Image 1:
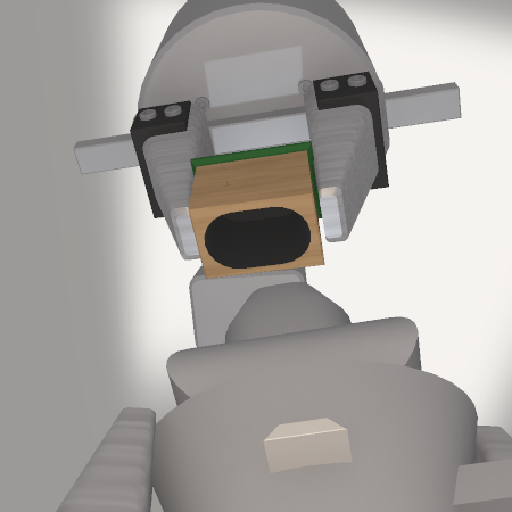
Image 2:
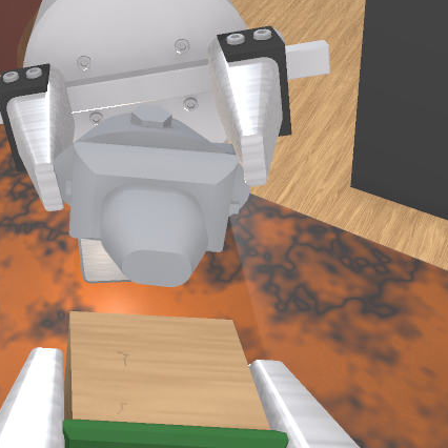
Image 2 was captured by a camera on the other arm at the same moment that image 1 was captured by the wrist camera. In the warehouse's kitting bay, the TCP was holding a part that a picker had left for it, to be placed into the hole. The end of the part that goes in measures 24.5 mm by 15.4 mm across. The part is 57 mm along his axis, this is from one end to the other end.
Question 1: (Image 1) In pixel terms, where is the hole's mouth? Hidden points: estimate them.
(257, 238)

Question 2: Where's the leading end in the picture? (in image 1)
(282, 302)

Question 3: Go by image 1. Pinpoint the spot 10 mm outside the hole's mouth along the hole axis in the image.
(256, 265)

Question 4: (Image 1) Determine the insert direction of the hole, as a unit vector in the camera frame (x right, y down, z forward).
[0.09, -0.38, 0.92]

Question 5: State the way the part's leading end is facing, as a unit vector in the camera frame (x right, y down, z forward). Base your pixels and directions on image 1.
[0.01, -0.36, 0.93]

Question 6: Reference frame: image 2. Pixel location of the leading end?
(156, 268)

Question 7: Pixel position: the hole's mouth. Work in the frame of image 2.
(144, 354)

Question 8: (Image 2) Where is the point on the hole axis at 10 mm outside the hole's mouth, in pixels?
(137, 312)

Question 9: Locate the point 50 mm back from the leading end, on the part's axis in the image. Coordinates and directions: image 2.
(145, 150)

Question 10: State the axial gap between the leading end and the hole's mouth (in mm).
20.0 mm

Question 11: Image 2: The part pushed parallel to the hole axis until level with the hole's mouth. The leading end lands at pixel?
(173, 345)

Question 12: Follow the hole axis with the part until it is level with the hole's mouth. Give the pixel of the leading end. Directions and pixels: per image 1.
(280, 244)

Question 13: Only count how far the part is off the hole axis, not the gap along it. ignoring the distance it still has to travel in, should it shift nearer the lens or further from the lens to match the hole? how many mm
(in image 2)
further from the lens, 1.2 mm

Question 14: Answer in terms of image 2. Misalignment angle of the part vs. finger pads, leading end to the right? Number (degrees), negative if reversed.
0

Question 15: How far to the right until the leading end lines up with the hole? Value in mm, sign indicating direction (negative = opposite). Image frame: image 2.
-5.5

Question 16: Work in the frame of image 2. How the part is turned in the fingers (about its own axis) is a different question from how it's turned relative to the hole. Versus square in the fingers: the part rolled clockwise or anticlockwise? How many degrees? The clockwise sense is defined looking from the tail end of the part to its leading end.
anticlockwise, 14 deg

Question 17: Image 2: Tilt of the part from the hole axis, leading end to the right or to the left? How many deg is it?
left, 5 deg

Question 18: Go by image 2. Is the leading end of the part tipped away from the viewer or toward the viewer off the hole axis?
toward

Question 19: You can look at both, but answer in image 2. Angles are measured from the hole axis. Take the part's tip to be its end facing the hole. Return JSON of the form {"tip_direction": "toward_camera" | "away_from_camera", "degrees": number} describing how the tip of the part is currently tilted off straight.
{"tip_direction": "toward_camera", "degrees": 2}

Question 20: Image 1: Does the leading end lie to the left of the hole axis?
no

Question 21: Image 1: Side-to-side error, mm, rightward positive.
5.4 mm
